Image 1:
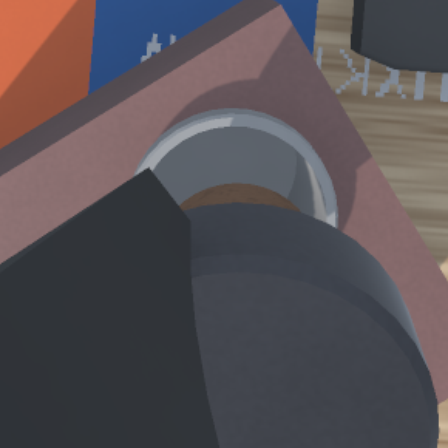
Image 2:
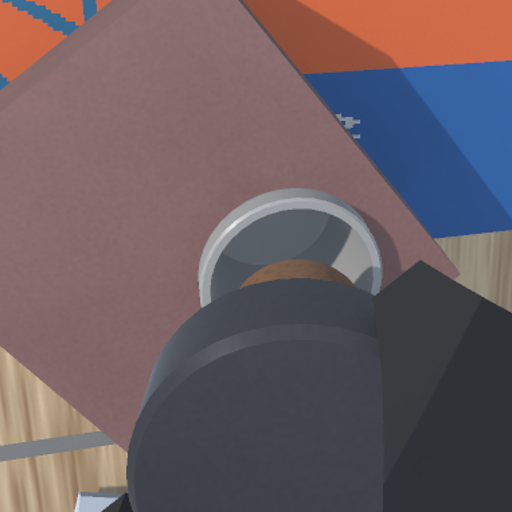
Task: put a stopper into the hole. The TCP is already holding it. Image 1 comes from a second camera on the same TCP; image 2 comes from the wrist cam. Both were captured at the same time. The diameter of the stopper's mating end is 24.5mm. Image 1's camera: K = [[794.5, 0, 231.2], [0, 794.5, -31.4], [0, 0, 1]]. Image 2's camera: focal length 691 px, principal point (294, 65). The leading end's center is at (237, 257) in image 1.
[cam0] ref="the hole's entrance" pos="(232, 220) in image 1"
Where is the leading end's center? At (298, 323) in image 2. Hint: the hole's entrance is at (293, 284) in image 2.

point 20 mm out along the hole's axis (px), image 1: (245, 287)
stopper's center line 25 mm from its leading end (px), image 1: (239, 417)
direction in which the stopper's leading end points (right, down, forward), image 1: [0.00, -0.21, 0.98]
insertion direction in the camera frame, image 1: [-0.07, -0.04, 1.00]
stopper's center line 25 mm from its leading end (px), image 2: (299, 464)
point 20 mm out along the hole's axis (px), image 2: (323, 375)
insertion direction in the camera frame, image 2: [-0.18, -0.25, 0.95]
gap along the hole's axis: 9 mm
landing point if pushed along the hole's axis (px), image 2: (286, 285)
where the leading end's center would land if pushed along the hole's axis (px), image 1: (231, 228)

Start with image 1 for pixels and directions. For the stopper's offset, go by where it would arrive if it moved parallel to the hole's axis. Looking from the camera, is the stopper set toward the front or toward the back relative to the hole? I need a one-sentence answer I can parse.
It is set toward the back.

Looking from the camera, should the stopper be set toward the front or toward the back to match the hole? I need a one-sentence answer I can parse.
It should be set toward the front.

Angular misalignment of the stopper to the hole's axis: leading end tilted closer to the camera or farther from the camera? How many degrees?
closer, 9°

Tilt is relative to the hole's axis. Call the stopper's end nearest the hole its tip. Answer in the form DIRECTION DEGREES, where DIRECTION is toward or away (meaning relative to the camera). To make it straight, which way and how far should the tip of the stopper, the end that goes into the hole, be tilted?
away 9

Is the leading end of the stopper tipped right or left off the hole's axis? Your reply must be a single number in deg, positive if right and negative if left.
6

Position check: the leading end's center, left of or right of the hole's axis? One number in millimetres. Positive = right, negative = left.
0

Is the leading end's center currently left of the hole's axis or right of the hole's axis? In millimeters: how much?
0 mm
